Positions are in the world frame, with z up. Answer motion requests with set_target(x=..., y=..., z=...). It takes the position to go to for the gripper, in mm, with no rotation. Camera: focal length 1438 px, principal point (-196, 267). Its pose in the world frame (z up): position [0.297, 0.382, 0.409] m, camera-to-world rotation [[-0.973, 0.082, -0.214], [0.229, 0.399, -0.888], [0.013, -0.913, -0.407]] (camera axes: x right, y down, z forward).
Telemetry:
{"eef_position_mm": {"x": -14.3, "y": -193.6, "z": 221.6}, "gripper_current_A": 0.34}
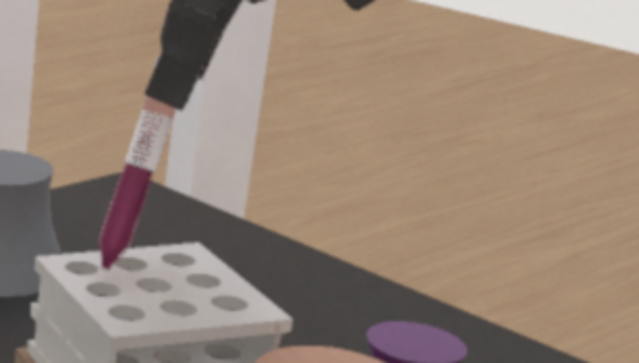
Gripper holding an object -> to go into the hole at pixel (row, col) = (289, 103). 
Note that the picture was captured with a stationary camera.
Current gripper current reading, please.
0.34 A
